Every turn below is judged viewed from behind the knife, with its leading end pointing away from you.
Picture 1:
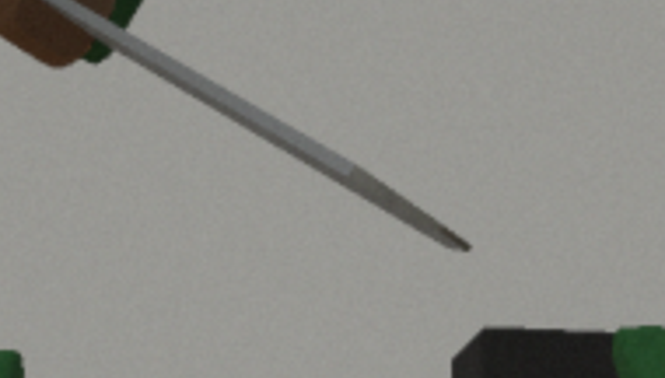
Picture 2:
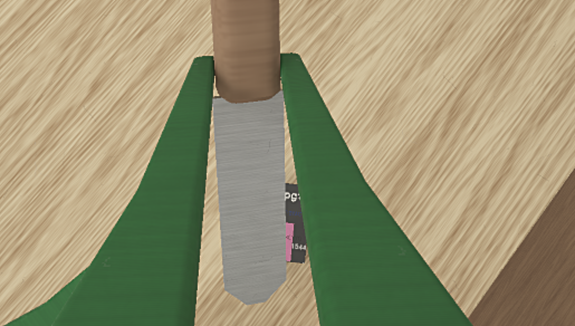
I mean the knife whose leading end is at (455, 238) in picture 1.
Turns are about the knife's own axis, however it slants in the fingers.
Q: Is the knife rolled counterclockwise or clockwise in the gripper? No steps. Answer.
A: Counterclockwise
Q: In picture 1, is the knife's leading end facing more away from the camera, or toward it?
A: Toward
